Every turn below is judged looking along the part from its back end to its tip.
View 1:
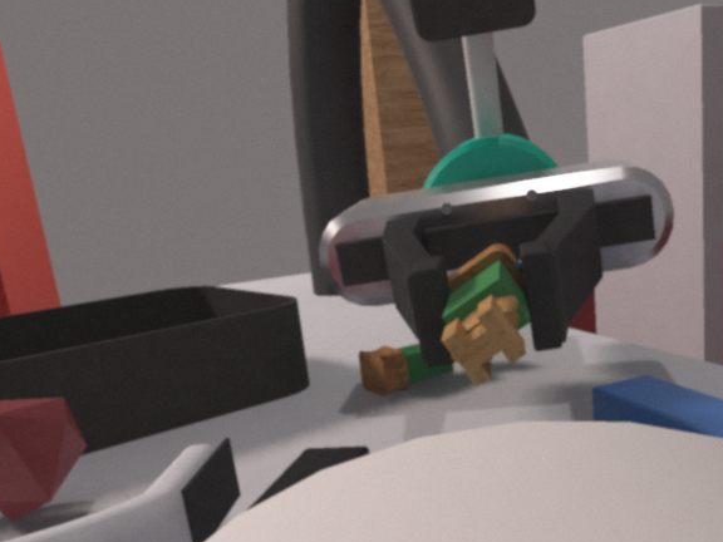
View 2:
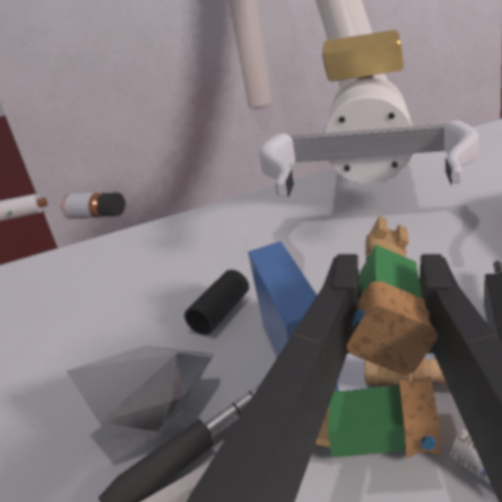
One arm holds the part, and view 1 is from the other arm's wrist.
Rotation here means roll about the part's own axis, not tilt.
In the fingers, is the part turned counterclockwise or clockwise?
clockwise

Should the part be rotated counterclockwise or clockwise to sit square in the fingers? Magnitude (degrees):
counterclockwise, 26 degrees
